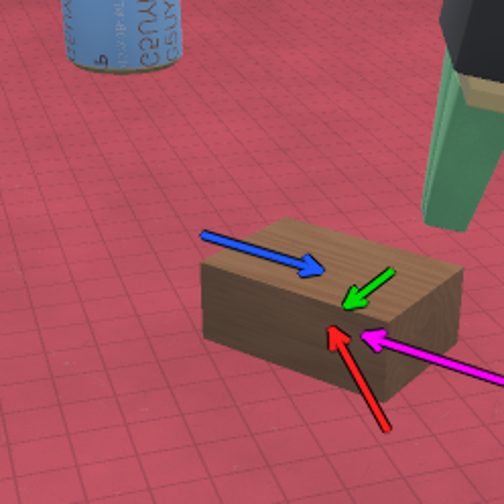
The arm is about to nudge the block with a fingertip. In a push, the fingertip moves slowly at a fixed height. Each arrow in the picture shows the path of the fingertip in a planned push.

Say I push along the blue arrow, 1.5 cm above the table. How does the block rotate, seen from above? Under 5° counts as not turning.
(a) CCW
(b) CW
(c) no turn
b
